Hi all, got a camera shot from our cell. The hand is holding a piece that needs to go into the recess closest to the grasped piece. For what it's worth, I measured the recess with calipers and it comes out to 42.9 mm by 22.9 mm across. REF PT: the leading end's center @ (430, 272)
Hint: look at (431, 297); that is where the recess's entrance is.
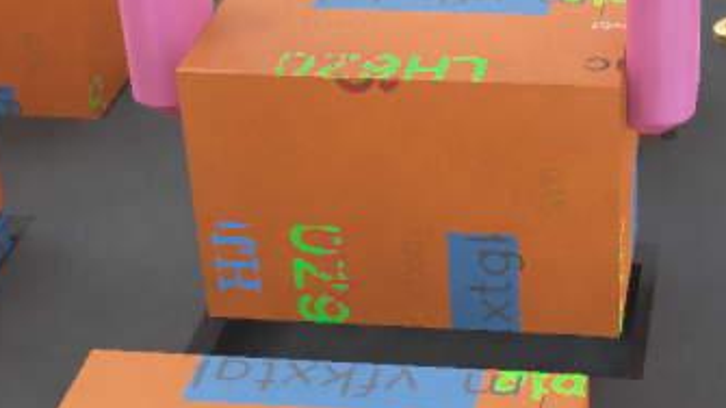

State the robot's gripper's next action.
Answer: It's lined up and straight, so slide it straight in.
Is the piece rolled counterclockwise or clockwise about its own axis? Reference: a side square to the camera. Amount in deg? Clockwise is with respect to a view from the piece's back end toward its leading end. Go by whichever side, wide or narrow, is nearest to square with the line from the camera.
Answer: 12° clockwise
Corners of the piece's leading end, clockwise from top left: (261, 213), (636, 229), (619, 338), (209, 318)
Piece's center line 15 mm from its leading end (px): (422, 144)
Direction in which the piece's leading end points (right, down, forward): [0.02, 0.84, 0.55]
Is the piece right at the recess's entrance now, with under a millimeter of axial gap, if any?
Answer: No
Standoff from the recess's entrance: 3 mm
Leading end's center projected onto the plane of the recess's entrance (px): (431, 297)
